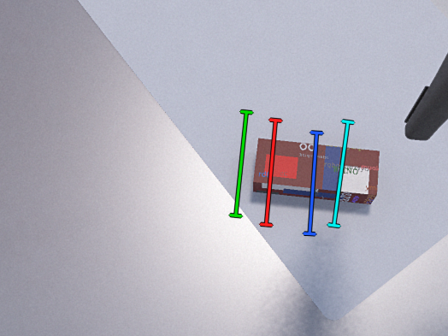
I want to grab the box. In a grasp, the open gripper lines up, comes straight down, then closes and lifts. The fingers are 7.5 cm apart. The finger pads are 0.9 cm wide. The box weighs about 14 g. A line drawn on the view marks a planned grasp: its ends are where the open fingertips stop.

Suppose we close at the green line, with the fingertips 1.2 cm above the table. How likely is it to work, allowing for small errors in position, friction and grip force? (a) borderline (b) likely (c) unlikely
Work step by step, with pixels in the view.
Open fingertips: (235, 215) and (246, 112)
Way in: clear.
Between the pads: nothing. They close 0.5 cm to the side of it.
Answer: c
